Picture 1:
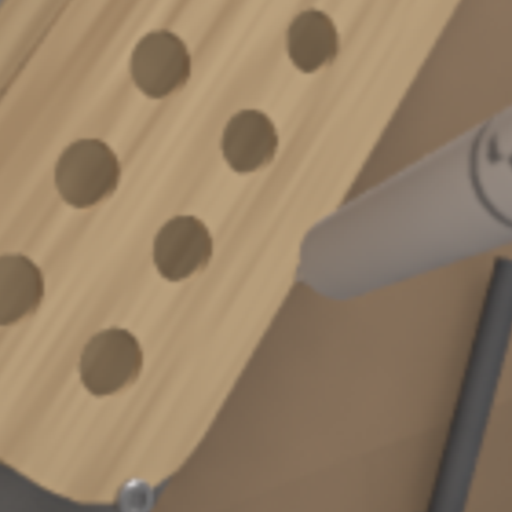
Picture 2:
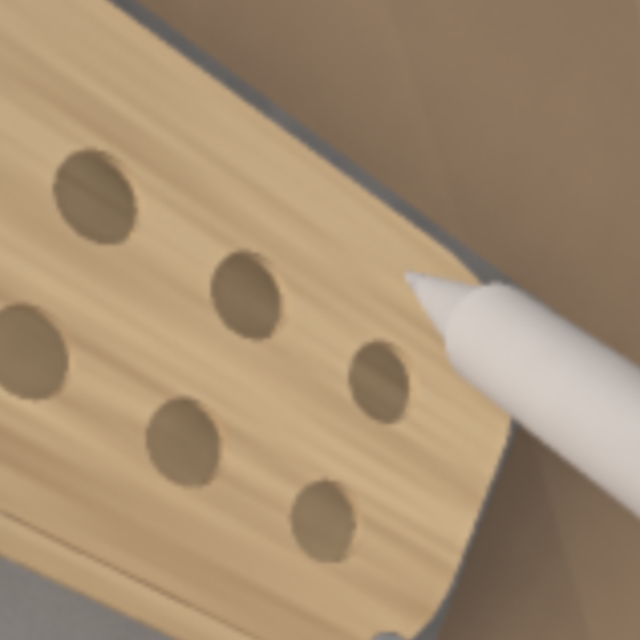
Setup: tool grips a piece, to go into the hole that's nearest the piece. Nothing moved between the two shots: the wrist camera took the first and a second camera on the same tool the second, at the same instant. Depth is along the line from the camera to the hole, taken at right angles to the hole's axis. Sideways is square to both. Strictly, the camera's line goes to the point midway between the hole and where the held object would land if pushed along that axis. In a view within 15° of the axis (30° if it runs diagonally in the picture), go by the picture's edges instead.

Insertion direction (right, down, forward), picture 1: [-0.61, 0.00, 0.79]
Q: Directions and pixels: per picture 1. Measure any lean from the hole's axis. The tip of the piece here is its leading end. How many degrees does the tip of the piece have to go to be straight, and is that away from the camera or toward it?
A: 24°, toward the camera
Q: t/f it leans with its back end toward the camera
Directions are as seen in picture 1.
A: true
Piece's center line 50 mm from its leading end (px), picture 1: (401, 228)
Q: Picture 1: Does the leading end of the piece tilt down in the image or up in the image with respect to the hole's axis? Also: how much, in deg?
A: Down, 8°
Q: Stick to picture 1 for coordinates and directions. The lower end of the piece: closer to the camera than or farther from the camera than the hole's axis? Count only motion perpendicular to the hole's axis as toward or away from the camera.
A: Closer
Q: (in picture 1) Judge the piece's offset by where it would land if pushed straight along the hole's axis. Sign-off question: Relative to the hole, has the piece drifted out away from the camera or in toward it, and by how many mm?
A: In toward the camera, 3.1 mm
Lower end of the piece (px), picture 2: (409, 276)
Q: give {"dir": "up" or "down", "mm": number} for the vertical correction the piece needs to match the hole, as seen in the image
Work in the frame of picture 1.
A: {"dir": "up", "mm": 0.8}
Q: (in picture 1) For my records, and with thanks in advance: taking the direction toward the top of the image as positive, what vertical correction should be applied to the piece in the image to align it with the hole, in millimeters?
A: +0.8 mm
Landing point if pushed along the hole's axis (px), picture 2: (257, 322)
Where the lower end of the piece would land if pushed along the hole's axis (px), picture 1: (164, 251)
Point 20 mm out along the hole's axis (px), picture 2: (330, 269)
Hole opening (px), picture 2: (251, 295)
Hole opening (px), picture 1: (182, 249)
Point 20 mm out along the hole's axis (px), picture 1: (252, 262)
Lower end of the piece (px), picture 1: (297, 276)
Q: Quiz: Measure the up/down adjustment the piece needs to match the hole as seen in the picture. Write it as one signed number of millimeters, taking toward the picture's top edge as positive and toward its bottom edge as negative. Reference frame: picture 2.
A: +3.2 mm
